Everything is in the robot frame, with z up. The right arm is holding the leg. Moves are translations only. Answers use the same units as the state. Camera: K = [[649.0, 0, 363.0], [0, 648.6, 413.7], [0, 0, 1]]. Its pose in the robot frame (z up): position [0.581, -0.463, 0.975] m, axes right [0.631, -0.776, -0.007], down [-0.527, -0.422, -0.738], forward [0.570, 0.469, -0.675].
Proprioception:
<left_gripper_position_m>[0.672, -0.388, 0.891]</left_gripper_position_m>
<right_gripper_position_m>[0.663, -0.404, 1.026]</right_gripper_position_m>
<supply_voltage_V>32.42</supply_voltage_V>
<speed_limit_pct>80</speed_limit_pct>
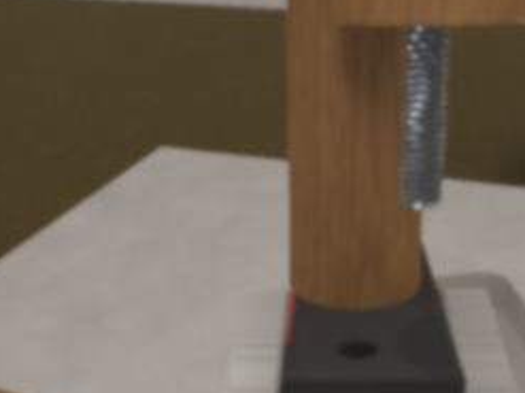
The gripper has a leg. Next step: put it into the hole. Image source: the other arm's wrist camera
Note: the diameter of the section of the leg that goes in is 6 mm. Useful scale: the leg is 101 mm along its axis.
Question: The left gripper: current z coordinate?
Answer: 0.891

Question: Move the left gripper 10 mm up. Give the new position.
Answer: [0.672, -0.388, 0.901]

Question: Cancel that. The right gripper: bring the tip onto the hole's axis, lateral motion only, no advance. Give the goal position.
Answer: [0.658, -0.397, 1.026]
